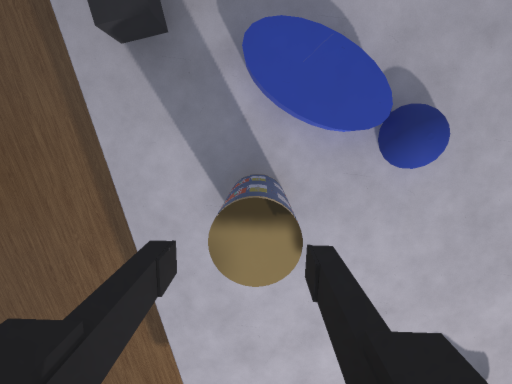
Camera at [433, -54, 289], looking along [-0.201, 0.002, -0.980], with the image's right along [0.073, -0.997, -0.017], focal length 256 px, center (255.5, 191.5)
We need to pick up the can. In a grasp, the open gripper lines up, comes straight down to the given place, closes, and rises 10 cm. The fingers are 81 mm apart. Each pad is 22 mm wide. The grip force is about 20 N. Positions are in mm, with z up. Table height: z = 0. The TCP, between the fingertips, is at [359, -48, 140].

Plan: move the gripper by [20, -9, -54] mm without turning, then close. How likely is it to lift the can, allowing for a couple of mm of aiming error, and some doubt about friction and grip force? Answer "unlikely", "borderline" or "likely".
likely

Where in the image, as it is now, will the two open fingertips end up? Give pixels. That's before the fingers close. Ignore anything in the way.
[209, 205] and [308, 208]

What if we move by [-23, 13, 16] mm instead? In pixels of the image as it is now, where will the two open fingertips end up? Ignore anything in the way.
[144, 302] and [283, 307]

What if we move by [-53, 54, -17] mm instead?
[110, 307] and [219, 311]

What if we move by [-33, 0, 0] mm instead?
[176, 302] and [300, 306]

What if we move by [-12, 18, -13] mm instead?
[156, 262] and [274, 266]
